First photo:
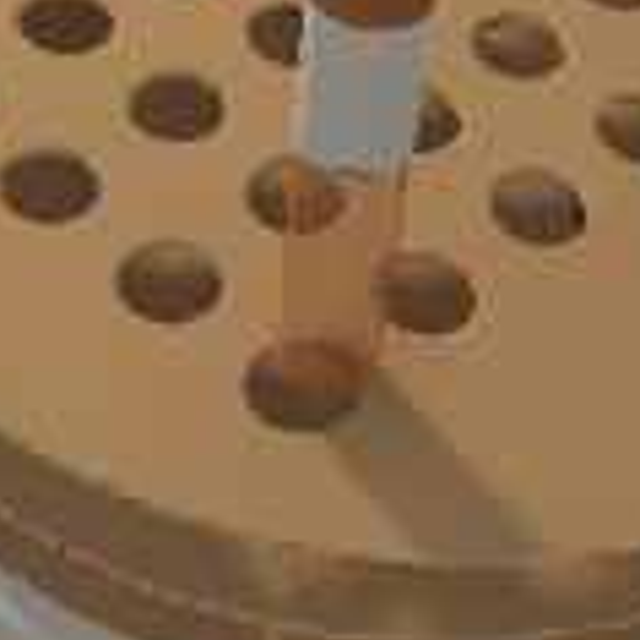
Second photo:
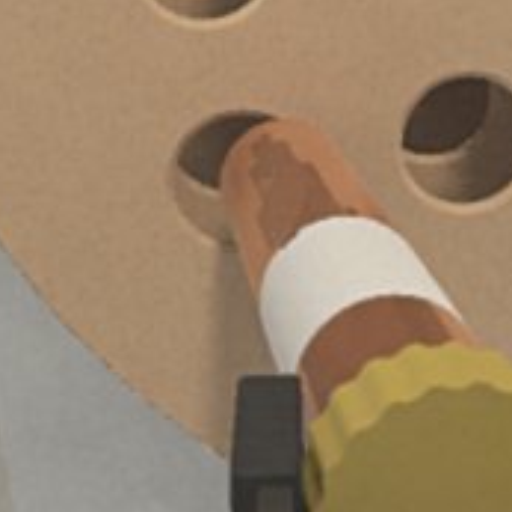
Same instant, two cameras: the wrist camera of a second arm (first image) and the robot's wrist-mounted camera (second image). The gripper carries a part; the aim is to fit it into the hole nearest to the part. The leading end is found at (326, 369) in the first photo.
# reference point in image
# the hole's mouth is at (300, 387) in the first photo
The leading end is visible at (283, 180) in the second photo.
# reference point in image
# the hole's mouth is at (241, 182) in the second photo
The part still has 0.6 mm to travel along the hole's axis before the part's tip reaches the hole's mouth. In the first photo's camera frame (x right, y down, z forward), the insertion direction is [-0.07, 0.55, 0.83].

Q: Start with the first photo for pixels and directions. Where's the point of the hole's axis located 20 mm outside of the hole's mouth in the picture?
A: (308, 310)
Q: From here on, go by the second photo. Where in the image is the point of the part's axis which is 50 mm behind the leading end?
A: (341, 294)
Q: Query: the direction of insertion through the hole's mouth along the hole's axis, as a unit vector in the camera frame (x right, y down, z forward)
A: [-0.11, -0.20, 0.97]
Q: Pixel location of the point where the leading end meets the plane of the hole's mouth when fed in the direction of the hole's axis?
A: (282, 179)
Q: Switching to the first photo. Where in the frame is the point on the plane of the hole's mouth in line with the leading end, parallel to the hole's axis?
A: (325, 371)
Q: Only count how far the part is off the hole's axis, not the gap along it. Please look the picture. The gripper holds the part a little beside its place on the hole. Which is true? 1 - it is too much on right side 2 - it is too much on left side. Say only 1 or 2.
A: 1
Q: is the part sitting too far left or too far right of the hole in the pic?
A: too far right
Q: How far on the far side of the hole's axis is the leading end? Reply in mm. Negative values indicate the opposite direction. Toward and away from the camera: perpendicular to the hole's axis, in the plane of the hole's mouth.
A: 4
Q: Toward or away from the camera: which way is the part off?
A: Away from the camera
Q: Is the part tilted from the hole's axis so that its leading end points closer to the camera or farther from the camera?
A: closer
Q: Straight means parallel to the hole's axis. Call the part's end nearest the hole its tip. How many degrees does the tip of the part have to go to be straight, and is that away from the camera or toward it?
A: 3°, away from the camera
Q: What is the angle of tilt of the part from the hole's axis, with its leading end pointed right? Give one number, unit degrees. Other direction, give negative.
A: 0
